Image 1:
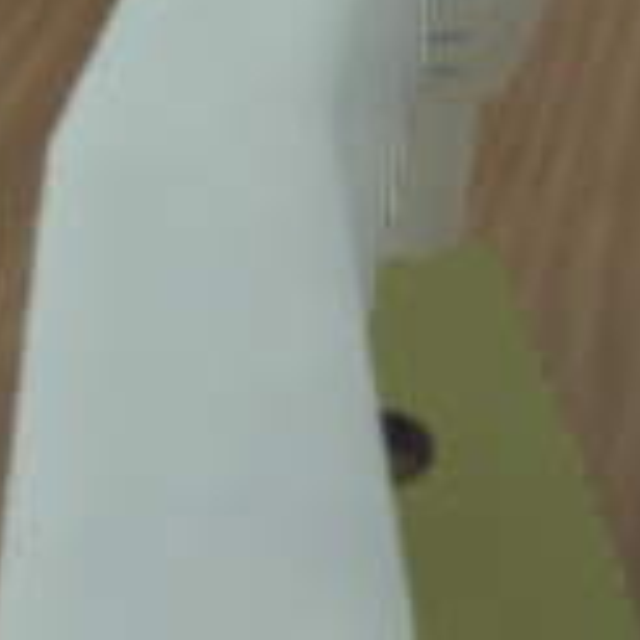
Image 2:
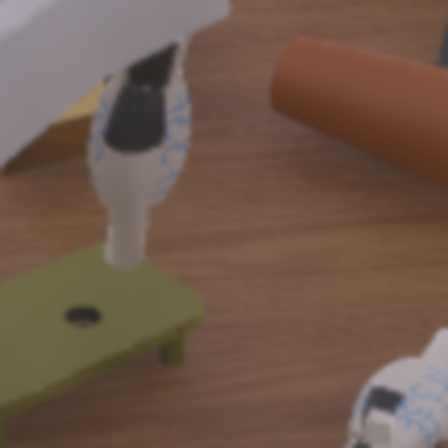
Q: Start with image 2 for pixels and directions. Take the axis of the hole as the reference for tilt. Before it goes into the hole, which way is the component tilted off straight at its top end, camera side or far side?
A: Camera side

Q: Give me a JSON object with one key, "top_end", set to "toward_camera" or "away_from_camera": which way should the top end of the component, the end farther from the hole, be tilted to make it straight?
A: {"top_end": "away_from_camera"}

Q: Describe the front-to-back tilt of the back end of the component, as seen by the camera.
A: Leaning toward the camera

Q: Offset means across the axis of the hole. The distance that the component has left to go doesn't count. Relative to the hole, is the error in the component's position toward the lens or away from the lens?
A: Away from the lens

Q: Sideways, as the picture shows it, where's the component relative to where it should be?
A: Too far right

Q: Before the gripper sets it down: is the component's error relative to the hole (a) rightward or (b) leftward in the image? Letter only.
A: a

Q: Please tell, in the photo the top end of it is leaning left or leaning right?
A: right

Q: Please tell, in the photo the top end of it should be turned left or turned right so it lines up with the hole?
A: left

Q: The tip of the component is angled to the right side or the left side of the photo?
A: It is angled to the left side.
